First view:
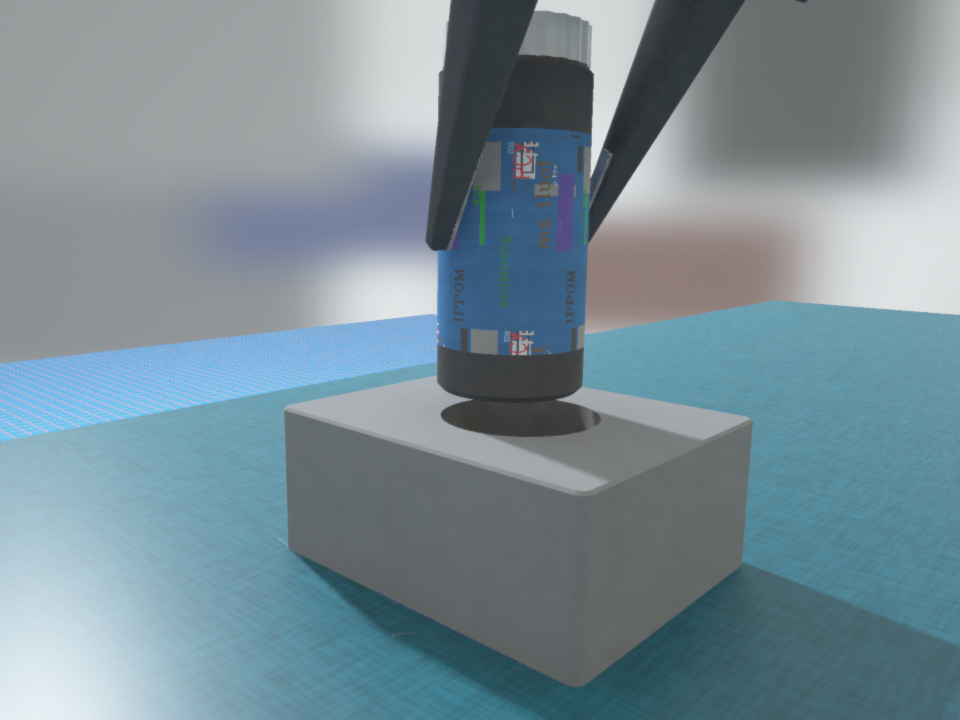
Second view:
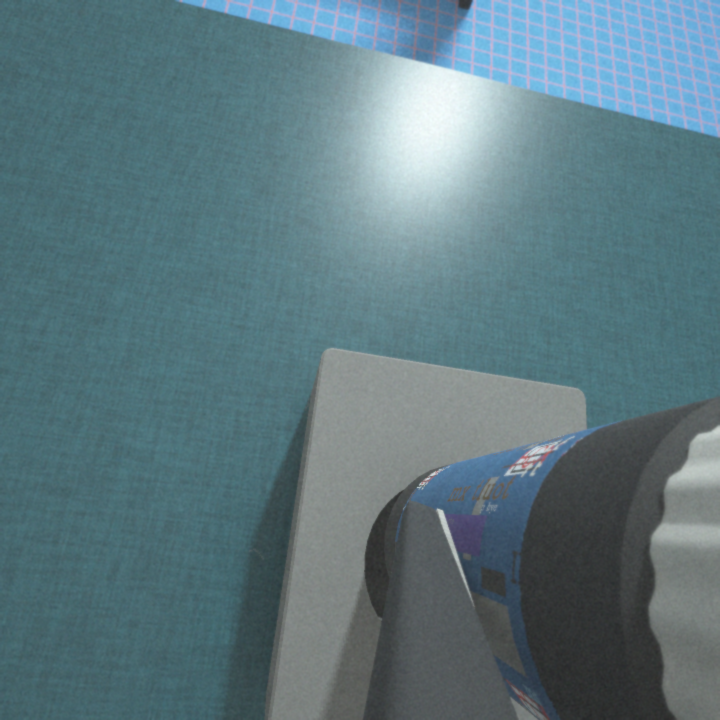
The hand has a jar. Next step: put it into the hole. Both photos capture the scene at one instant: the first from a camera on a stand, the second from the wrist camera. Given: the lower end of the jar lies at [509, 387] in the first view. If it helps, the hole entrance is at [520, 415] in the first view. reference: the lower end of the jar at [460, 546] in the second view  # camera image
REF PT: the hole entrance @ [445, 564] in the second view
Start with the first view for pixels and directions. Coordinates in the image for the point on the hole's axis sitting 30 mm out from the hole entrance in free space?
[522, 325]

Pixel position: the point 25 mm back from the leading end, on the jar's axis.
[510, 313]

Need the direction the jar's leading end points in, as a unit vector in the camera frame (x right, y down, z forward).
[-0.01, 0.98, 0.17]

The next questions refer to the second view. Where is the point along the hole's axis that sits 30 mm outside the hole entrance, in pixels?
[486, 577]

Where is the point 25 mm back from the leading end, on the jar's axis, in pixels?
[497, 554]

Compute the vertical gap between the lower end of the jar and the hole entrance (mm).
8.2

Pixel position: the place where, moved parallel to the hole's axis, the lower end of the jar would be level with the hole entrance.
[450, 544]

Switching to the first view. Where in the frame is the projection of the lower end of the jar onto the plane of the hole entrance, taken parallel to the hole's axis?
[508, 411]

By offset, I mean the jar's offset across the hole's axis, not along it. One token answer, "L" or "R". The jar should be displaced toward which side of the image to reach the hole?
R

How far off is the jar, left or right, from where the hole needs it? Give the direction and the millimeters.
3.8 mm left

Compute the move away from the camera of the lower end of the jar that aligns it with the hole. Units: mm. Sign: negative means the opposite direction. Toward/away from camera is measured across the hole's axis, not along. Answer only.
-4.8

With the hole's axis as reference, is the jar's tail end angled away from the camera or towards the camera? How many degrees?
0°
